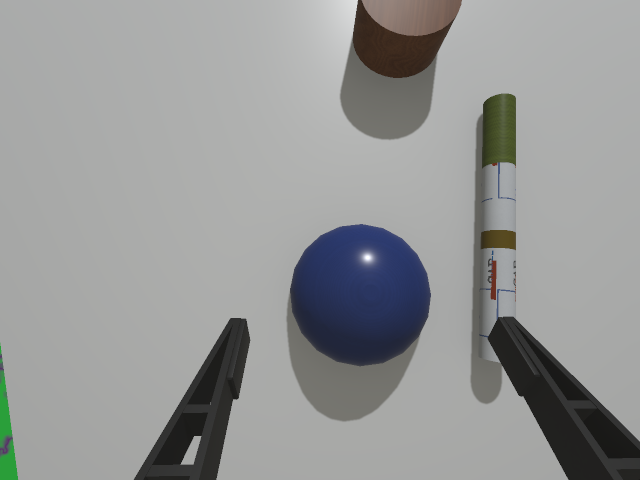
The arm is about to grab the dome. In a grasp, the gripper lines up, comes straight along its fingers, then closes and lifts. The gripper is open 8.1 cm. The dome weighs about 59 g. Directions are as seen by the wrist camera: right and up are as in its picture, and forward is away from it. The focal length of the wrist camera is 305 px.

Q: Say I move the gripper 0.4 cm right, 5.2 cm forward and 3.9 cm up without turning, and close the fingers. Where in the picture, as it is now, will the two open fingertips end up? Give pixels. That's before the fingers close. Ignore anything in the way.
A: (280, 221) and (441, 221)

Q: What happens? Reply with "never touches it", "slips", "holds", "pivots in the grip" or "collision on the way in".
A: slips
